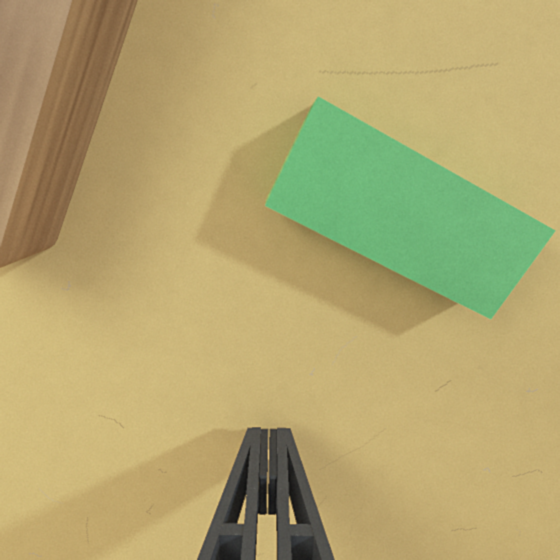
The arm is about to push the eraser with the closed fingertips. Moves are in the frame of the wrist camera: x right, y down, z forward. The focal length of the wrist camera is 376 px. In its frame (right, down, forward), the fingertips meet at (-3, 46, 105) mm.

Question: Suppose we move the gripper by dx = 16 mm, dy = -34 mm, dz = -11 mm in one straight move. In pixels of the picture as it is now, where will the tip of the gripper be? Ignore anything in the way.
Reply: (333, 329)

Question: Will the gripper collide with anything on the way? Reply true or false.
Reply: false

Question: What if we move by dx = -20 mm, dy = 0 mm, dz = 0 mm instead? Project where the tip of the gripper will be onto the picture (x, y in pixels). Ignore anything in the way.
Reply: (197, 445)

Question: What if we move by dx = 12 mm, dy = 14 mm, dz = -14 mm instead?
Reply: (314, 529)
